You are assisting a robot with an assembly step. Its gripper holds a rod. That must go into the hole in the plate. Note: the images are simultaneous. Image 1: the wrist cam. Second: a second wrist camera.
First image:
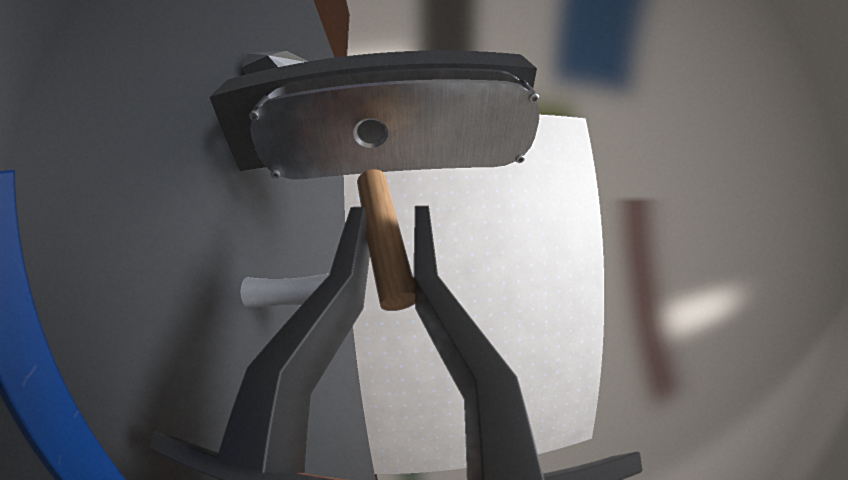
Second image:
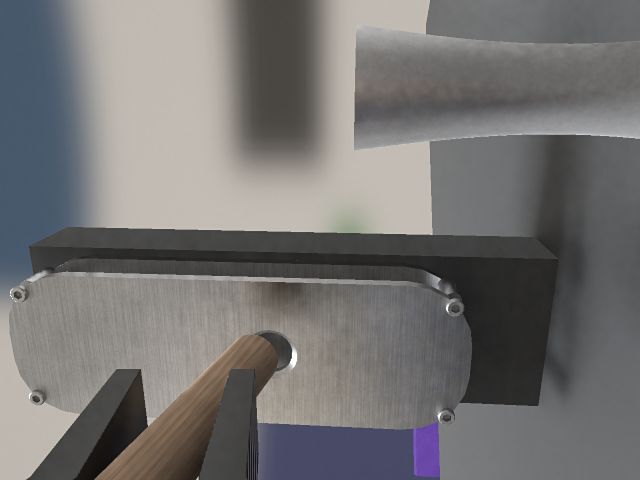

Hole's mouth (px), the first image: (370, 133)
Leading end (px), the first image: (371, 180)
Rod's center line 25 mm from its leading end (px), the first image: (382, 228)
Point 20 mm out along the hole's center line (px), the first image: (368, 160)
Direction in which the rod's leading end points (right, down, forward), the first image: [-0.26, -0.79, 0.56]
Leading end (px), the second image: (253, 358)
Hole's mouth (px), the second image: (270, 354)
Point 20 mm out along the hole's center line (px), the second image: (256, 395)
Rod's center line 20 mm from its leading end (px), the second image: (217, 400)
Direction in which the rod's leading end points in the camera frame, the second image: [0.25, -0.21, 0.95]
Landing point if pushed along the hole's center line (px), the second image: (268, 321)
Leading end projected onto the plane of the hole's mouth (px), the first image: (373, 152)
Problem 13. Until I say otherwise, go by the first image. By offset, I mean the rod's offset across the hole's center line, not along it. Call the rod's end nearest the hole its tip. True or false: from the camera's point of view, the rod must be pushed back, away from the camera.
False
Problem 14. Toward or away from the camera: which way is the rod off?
Away from the camera
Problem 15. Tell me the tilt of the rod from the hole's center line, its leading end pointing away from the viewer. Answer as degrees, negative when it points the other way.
-2
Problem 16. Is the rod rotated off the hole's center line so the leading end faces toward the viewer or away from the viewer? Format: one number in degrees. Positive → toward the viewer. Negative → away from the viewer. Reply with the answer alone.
2
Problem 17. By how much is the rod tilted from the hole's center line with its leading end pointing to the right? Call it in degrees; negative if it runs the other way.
-11
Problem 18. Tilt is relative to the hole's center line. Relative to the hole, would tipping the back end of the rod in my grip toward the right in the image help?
No
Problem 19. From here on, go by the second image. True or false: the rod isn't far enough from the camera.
True
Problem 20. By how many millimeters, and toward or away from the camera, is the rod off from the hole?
9.6 mm toward the camera.
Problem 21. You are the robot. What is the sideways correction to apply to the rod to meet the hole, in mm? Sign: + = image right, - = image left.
+3.6 mm
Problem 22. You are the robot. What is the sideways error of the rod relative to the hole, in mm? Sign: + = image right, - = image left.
-3.6 mm
